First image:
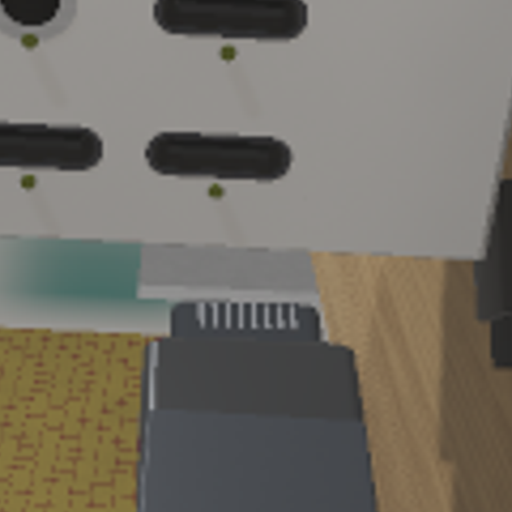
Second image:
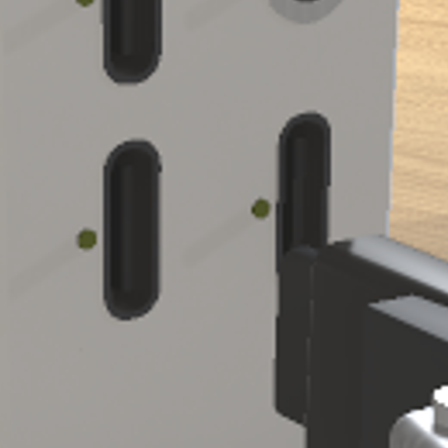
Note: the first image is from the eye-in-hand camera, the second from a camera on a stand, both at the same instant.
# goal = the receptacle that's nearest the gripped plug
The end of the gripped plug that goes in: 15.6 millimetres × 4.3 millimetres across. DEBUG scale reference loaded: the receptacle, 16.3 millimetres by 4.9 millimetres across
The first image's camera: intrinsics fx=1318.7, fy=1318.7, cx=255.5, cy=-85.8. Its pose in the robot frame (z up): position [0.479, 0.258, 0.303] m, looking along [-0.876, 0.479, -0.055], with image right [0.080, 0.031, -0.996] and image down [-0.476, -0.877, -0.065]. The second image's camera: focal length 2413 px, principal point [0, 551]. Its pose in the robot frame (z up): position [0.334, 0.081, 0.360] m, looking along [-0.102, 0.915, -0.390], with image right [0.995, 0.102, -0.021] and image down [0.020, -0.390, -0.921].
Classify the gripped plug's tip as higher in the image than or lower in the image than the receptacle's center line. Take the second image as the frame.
Lower
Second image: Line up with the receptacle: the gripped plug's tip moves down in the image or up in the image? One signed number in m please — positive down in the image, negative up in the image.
-0.0027
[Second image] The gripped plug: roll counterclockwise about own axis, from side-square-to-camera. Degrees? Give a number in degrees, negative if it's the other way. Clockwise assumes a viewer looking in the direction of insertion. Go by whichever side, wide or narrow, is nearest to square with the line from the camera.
30
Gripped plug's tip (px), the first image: [244, 316]
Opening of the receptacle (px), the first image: [218, 156]
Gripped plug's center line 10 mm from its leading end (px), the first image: [248, 389]
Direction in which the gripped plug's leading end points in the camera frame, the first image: [-0.05, -0.44, 0.90]
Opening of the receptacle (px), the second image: [132, 230]
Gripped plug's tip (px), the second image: [293, 331]
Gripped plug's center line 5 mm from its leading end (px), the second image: [327, 347]
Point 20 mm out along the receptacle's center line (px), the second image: [250, 280]
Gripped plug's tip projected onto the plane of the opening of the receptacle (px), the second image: [129, 260]
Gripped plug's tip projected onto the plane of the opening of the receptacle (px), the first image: [241, 159]
